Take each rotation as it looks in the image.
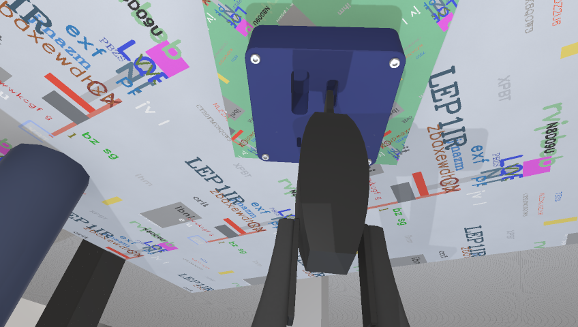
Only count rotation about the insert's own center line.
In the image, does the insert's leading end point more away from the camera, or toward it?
Away
